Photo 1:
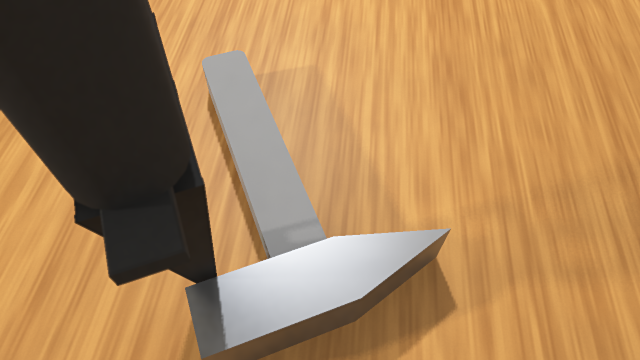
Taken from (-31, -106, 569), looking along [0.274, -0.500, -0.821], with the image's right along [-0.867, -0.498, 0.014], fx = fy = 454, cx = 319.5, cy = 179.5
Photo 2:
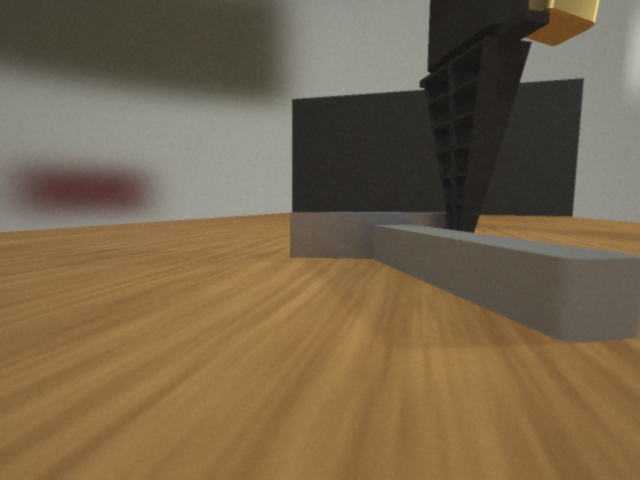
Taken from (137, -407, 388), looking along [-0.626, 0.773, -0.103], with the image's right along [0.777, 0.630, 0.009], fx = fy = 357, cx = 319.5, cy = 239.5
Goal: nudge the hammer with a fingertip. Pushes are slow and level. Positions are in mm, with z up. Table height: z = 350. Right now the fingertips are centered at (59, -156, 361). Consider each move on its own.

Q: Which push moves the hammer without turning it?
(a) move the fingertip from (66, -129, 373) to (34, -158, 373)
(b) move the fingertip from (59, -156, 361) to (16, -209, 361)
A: (a)

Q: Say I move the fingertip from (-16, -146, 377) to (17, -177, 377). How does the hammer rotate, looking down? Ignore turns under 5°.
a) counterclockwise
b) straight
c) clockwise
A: b

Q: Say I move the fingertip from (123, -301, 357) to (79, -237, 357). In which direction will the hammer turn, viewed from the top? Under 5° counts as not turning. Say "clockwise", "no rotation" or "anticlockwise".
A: anticlockwise

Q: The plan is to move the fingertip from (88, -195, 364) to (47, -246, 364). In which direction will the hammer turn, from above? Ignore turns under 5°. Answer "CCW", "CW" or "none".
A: CW

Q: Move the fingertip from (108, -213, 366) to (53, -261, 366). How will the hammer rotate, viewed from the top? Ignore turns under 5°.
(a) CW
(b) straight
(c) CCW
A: a

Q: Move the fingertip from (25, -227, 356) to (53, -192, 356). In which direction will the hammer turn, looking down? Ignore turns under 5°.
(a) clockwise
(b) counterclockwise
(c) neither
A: b

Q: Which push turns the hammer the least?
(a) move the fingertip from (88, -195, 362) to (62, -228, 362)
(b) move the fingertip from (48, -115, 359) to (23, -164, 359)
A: (b)

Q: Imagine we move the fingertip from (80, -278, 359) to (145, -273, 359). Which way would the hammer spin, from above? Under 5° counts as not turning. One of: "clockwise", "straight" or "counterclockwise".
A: counterclockwise

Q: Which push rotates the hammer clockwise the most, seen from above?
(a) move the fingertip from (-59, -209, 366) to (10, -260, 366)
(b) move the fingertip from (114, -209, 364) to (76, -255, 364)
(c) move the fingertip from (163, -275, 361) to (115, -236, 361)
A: (b)
